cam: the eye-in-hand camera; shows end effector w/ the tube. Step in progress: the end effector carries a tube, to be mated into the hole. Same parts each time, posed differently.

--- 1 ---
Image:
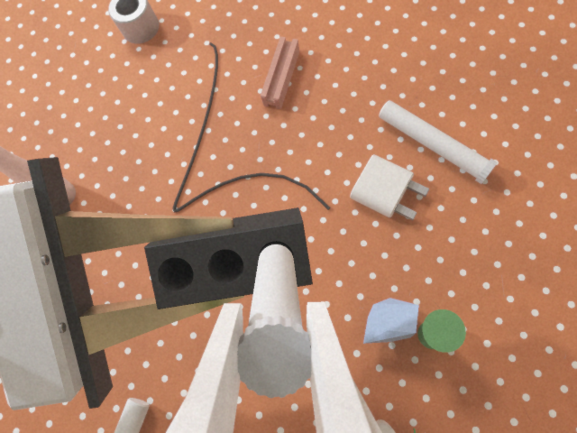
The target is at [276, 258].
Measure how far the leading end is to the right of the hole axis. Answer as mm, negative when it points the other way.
0.0
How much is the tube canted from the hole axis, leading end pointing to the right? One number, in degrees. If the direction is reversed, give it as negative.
0.0
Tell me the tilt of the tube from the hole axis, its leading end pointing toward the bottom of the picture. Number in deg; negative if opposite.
0.0
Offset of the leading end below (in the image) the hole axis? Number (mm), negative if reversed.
0.0
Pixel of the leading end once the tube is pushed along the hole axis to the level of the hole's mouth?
[276, 258]
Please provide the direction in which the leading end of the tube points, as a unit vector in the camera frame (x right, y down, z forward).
[-0.03, -0.16, 0.99]

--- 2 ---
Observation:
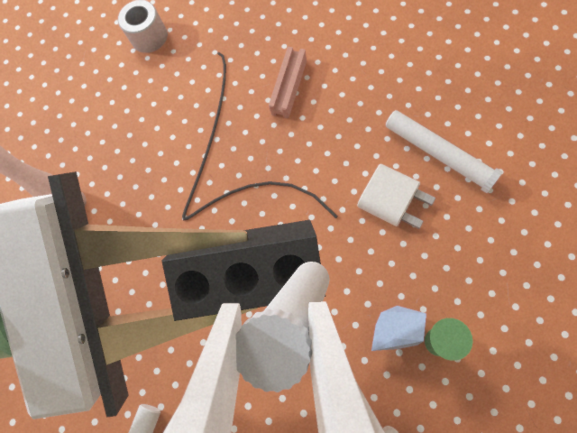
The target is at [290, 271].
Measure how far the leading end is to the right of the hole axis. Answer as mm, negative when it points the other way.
9.7
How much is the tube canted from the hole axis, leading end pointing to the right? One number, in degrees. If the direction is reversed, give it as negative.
9.2
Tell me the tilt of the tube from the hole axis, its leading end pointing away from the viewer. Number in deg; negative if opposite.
7.6
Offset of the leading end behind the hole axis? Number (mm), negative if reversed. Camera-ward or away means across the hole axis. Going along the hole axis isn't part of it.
2.0
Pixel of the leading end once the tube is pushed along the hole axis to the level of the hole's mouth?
[310, 272]
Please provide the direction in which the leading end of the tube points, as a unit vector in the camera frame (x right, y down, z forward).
[0.15, -0.06, 0.99]

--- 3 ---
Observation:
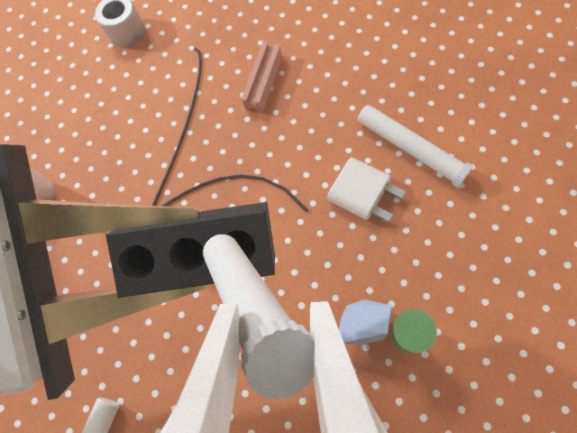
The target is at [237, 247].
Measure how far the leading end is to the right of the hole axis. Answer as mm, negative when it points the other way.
-6.9
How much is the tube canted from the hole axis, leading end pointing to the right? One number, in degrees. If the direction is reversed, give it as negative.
-16.0
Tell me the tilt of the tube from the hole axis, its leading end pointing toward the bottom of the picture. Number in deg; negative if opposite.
-6.2
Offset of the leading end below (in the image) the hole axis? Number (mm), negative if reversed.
-0.3
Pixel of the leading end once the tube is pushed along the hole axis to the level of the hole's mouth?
[223, 247]
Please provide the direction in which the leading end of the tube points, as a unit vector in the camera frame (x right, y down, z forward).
[-0.30, -0.22, 0.93]

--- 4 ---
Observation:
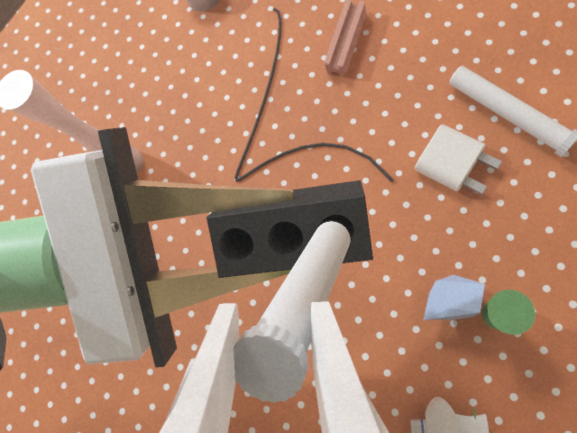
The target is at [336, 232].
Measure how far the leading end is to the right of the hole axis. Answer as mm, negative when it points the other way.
-1.5
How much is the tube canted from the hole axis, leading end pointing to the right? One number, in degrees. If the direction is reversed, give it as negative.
9.0
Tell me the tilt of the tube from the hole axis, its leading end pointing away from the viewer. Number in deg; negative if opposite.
-5.0
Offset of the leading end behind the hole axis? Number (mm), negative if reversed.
0.9
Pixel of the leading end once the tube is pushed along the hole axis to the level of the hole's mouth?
[332, 233]
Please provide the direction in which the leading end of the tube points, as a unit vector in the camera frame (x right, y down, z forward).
[0.26, -0.30, 0.92]

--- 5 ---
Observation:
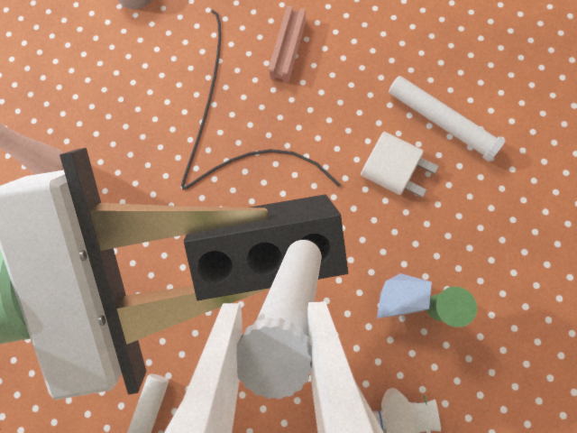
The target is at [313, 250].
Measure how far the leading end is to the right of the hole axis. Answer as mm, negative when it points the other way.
-5.5
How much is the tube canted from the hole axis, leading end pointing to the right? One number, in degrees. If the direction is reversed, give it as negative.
9.3
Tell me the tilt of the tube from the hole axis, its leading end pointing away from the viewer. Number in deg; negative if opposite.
7.5
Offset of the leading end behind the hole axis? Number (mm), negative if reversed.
-2.6
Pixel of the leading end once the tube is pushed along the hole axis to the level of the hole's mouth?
[301, 249]
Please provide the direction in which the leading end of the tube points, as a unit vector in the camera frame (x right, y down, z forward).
[0.11, -0.19, 0.98]
